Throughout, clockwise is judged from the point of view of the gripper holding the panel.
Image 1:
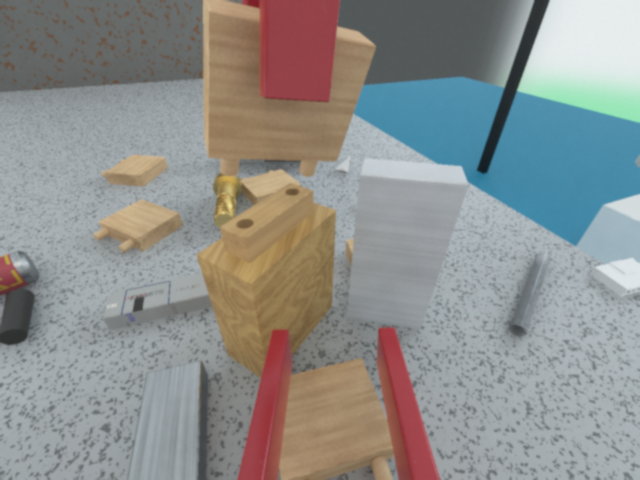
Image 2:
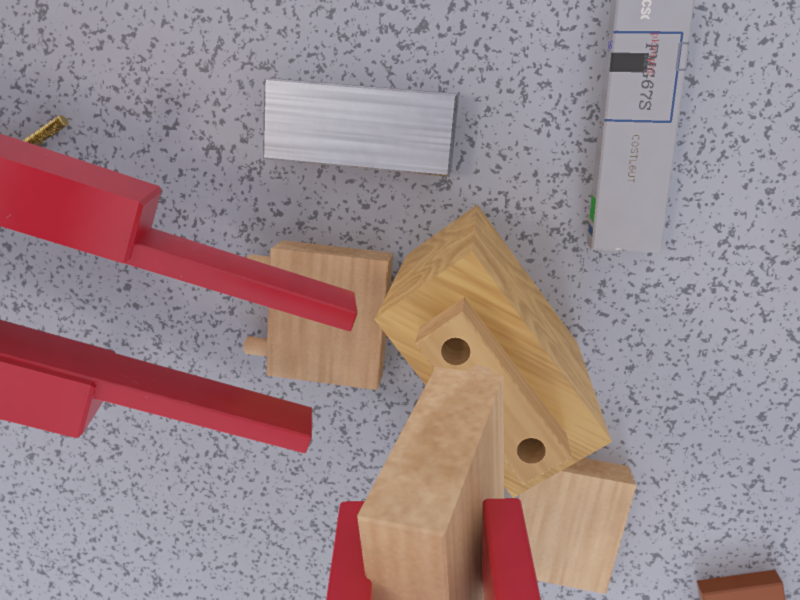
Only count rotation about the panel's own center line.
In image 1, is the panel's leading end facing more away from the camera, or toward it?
away

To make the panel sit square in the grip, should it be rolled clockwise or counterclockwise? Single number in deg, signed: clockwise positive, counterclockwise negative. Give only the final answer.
+2

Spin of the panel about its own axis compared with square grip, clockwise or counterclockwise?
counterclockwise
